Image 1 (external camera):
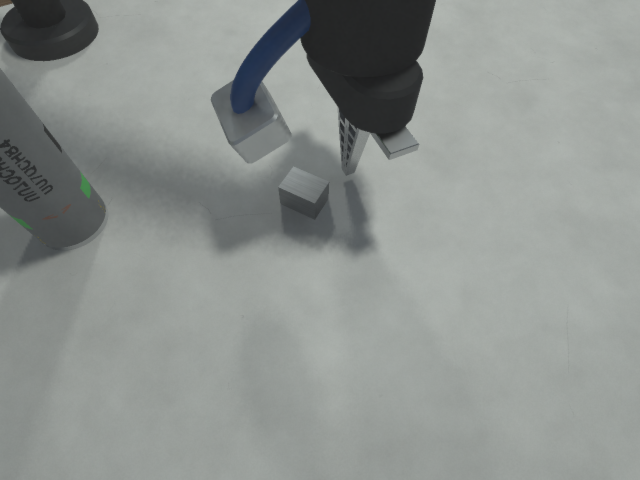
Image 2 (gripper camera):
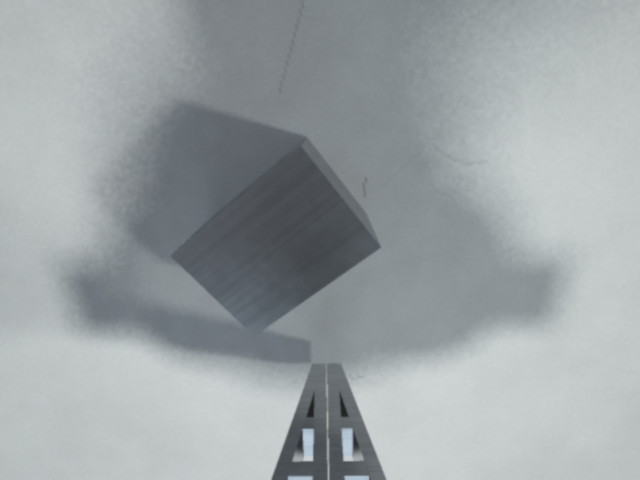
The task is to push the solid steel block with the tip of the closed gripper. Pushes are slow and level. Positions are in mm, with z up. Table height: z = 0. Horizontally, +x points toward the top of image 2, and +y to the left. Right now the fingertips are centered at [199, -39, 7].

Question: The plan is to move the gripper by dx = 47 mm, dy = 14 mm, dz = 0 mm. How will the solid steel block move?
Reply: It slides, and turns clockwise by about 40° (seen from above).

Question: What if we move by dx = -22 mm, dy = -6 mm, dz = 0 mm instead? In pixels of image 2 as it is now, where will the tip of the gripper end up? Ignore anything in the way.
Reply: [347, 433]

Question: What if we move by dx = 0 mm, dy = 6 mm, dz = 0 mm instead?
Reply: [305, 374]

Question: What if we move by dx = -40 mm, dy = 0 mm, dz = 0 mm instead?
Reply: [325, 473]

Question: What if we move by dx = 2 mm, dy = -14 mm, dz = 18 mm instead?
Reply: [390, 426]

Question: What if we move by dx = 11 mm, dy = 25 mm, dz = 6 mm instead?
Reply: [225, 357]
